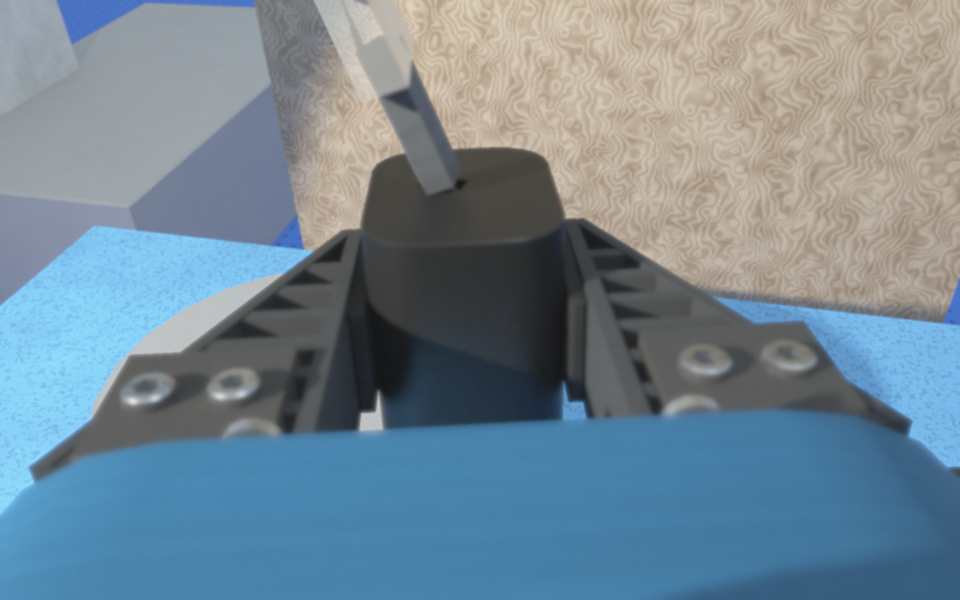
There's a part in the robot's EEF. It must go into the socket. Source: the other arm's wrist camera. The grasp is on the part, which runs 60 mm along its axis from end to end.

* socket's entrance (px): (442, 184)
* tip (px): (441, 180)
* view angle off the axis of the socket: 70 deg
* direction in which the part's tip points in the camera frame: [0.35, 0.69, 0.63]
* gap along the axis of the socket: 1.2 mm
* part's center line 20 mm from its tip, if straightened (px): (430, 16)
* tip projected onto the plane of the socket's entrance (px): (441, 189)
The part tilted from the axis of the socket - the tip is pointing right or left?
right
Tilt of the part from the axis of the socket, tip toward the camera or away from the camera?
away
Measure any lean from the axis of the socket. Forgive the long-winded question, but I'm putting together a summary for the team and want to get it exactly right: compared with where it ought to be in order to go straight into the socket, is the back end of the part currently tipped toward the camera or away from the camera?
Toward
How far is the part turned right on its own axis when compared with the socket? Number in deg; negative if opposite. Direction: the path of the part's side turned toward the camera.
-4
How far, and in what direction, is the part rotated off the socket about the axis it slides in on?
4 degrees clockwise
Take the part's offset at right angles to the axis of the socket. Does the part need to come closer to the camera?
No.
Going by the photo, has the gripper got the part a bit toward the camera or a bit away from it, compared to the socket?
A bit toward the camera, 1.6 mm.
